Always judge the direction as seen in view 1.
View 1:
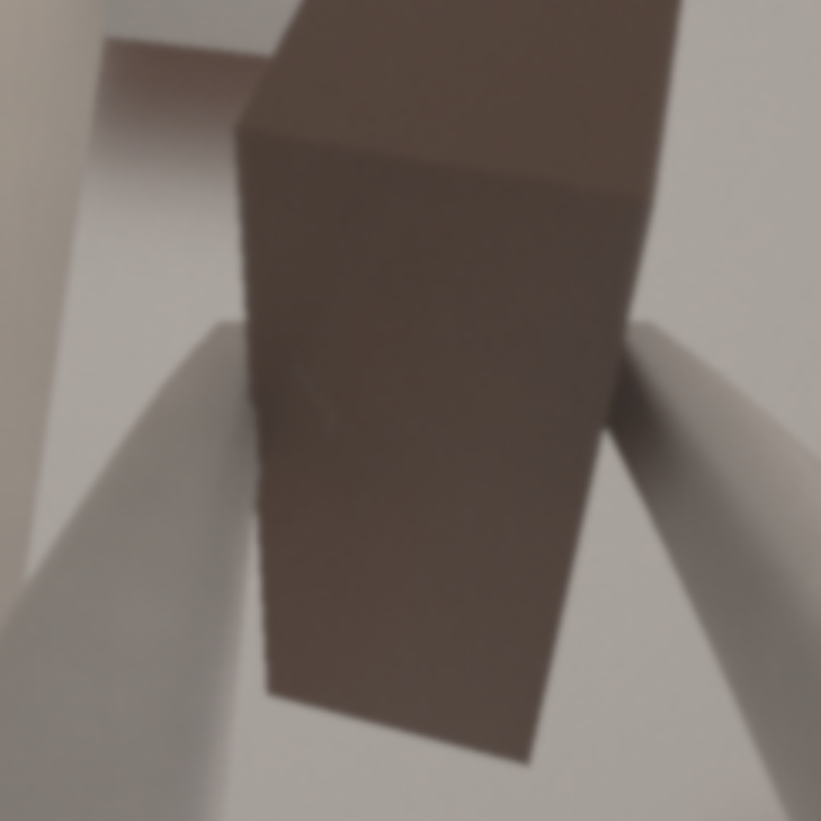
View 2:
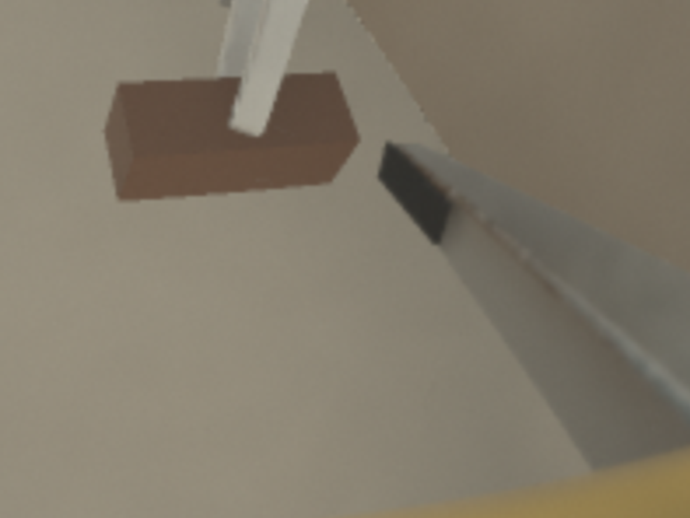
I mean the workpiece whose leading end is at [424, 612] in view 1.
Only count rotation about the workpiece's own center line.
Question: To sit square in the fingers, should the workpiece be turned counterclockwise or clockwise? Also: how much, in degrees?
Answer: 16 deg counterclockwise

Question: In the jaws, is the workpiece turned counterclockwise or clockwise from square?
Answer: Clockwise
